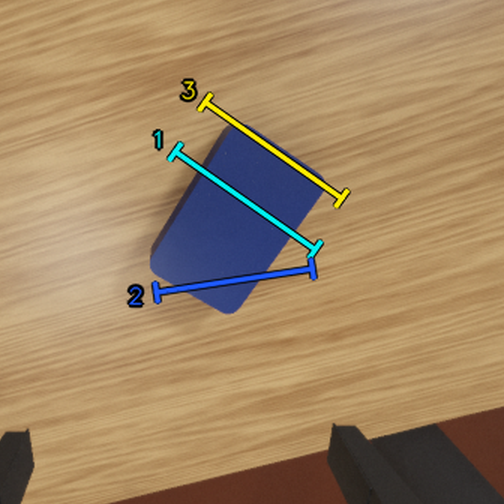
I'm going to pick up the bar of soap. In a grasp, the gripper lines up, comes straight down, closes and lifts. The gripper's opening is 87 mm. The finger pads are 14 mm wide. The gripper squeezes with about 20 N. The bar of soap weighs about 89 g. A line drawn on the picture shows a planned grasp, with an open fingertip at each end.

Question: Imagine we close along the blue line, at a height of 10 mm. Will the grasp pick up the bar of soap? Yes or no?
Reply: No
